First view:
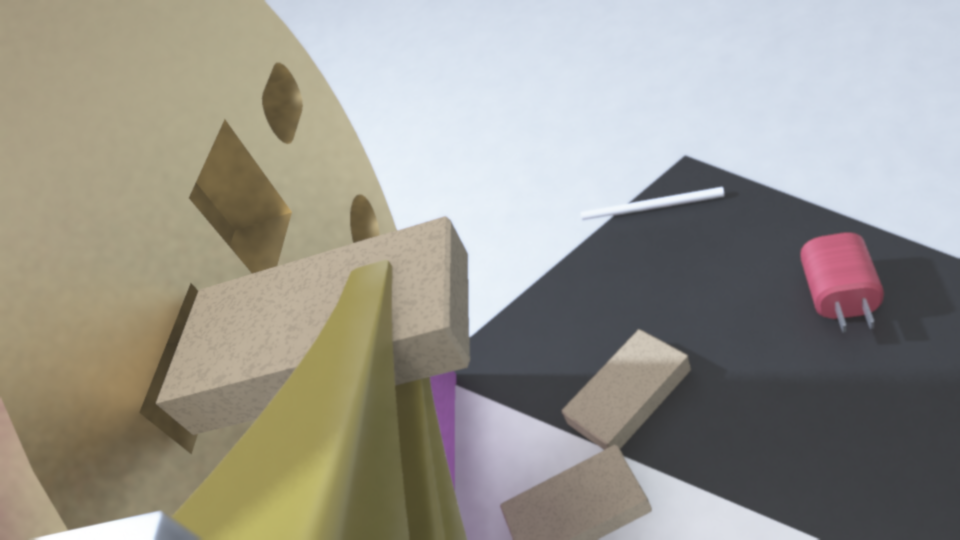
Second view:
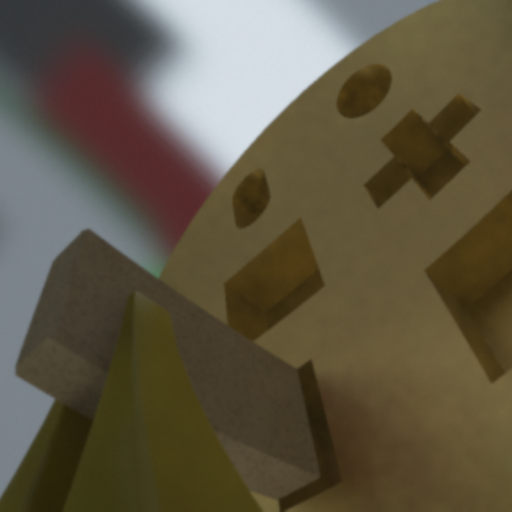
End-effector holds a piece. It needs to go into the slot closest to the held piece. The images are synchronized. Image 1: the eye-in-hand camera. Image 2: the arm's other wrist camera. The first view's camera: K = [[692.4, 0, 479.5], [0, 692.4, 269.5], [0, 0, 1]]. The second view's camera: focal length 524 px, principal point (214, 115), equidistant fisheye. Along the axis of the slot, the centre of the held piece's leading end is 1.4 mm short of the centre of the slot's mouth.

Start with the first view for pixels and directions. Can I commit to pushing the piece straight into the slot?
Yes. It's lined up and straight, so guide it straight in.
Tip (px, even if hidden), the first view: (193, 359)
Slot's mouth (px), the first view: (191, 364)
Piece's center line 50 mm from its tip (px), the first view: (385, 306)
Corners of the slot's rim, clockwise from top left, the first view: (190, 282), (231, 326), (191, 454), (139, 412)
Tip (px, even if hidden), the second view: (290, 432)
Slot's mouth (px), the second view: (297, 432)
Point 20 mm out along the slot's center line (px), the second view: (239, 403)
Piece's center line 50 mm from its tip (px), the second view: (123, 340)
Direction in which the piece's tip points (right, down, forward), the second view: [0.72, 0.64, 0.27]
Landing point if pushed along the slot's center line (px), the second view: (293, 434)
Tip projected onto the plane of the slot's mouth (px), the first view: (188, 361)
